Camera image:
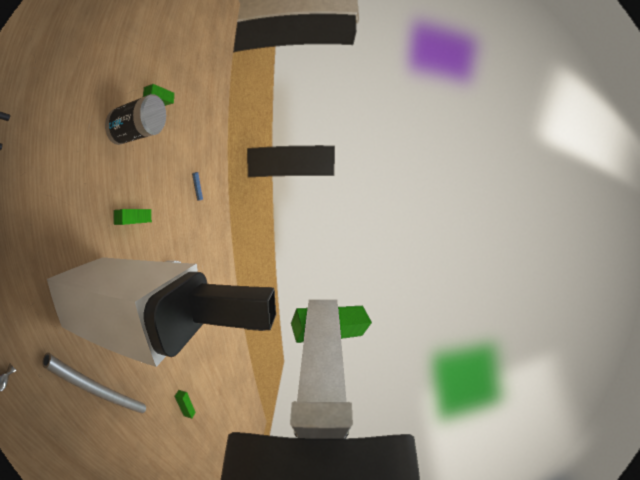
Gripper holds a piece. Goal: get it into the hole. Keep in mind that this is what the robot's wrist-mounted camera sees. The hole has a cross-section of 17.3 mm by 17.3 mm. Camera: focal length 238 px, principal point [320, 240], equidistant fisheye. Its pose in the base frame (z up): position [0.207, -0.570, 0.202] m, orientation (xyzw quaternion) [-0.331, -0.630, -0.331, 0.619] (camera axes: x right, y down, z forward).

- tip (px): [295, 325]
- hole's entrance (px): [272, 308]
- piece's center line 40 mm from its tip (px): [354, 321]
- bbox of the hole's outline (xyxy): [268, 289, 276, 328]
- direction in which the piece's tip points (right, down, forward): [-0.91, -0.09, -0.41]
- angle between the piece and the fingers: 108°
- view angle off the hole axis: 78°
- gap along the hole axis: 15 mm
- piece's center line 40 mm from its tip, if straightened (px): [364, 325]
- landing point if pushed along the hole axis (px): [271, 324]

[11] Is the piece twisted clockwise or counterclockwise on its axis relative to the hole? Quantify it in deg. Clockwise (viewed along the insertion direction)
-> counterclockwise, 23°

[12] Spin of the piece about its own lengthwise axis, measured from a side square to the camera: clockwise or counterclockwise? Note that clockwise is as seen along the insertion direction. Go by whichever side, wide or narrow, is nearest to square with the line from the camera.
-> clockwise

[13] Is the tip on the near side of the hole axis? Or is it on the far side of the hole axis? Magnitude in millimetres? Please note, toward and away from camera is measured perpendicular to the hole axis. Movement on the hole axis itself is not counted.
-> Unclear from this view: somewhere between 8 mm to the near side and 5 mm to the far side. I'd look again from closer, or from another side.

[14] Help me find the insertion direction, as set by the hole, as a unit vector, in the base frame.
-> [0.00, 0.00, -1.00]

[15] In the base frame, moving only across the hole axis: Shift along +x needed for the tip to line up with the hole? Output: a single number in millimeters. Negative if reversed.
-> -10

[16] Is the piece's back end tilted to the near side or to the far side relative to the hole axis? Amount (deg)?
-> far side, 25°

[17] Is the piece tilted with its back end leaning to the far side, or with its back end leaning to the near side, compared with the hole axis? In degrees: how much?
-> far side, 25°

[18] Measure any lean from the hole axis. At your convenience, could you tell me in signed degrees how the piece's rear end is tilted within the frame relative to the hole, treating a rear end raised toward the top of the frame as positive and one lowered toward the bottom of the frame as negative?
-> +3°

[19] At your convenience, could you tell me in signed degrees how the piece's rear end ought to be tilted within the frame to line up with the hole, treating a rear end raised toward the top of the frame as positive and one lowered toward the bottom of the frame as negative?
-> -3°

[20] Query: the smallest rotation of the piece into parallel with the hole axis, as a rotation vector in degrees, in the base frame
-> [24, 10, 0]

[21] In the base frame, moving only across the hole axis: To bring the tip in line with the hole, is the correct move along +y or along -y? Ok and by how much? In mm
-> -y, 1 mm
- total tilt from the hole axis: 26°
